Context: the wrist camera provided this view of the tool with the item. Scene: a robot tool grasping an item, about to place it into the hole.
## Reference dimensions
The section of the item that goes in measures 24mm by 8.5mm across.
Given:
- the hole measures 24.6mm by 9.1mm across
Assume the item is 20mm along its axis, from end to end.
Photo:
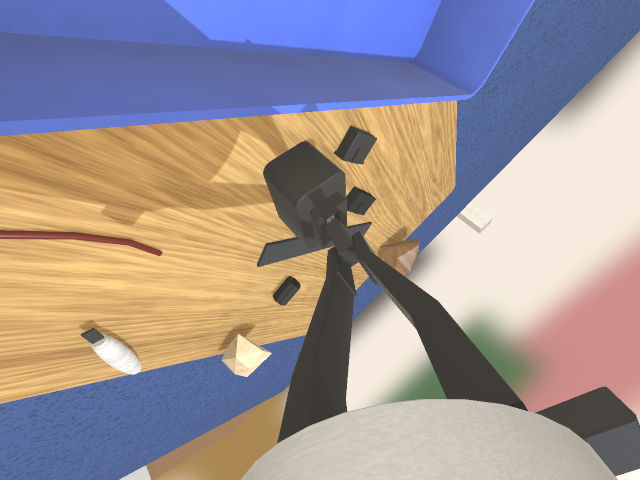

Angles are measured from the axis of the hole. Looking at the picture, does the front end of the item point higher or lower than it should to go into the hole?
higher
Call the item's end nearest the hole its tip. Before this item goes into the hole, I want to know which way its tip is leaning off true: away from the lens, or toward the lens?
Away from the lens
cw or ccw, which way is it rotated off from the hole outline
ccw
